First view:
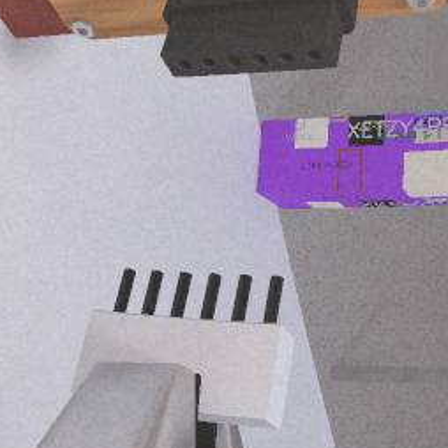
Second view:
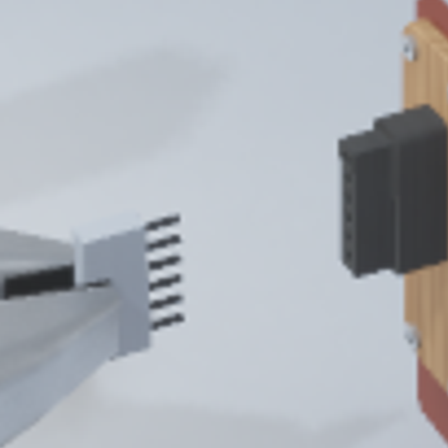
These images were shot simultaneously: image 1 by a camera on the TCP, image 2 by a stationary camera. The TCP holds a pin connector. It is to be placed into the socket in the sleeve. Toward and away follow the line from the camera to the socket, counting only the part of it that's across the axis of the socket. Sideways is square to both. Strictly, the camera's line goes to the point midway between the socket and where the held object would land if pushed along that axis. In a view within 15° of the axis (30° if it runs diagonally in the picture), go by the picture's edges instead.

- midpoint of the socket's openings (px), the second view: [347, 209]
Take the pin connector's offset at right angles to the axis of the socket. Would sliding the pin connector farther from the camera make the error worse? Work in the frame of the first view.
Yes
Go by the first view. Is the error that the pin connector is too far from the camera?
Yes
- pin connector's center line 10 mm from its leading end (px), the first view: [187, 334]
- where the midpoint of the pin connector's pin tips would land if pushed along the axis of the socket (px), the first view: [248, 69]
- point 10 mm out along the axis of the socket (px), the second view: [305, 221]
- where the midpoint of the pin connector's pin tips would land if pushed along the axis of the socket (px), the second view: [353, 217]
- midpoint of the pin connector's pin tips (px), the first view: [200, 275]
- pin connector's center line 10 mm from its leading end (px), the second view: [136, 280]
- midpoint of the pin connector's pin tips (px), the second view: [180, 268]
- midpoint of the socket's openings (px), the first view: [246, 60]
